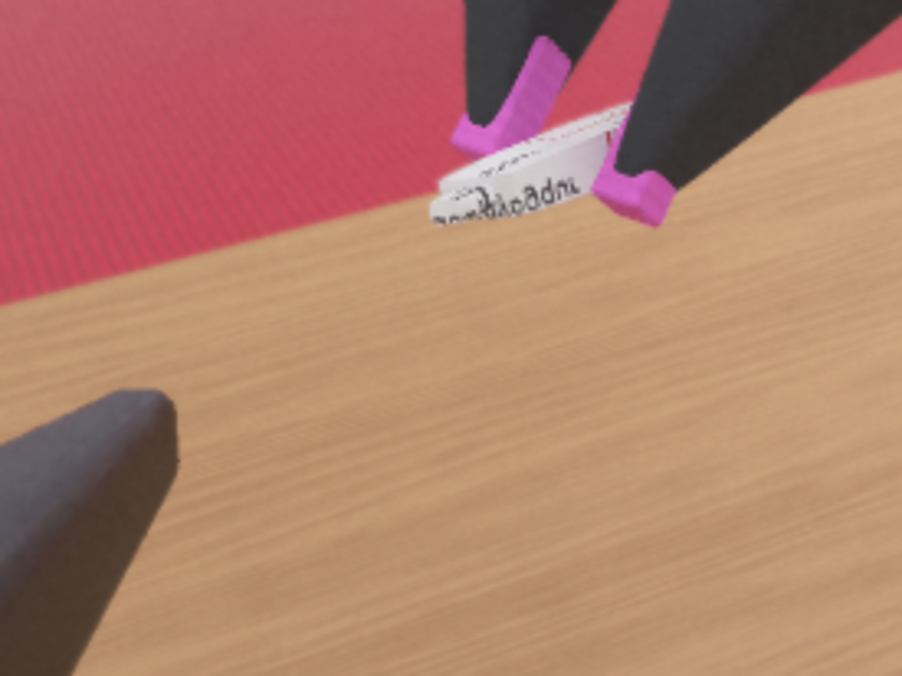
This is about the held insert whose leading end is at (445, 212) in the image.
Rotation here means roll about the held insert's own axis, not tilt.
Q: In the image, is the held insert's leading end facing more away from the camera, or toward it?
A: toward
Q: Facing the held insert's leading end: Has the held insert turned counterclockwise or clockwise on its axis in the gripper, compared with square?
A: counterclockwise
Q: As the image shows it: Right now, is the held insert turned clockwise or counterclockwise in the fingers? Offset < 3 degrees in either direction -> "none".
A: counterclockwise
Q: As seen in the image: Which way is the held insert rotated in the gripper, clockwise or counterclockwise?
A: counterclockwise
